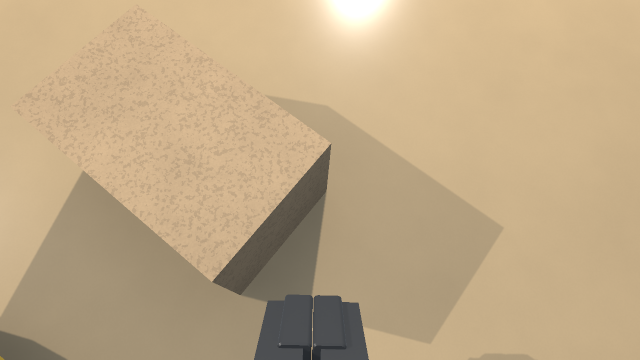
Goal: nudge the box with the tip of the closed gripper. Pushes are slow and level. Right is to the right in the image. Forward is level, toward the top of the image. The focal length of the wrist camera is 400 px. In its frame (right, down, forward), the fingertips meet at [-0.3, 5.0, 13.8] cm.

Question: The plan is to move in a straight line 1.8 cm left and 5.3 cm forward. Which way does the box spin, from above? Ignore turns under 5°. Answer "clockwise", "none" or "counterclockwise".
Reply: counterclockwise

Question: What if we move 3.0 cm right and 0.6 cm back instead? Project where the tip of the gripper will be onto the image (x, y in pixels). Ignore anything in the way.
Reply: [401, 343]

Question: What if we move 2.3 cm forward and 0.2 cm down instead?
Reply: [313, 259]

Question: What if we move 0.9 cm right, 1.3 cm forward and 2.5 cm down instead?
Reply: [334, 292]

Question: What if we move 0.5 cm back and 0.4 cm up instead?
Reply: [312, 341]

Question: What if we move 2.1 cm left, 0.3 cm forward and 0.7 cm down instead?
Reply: [255, 318]
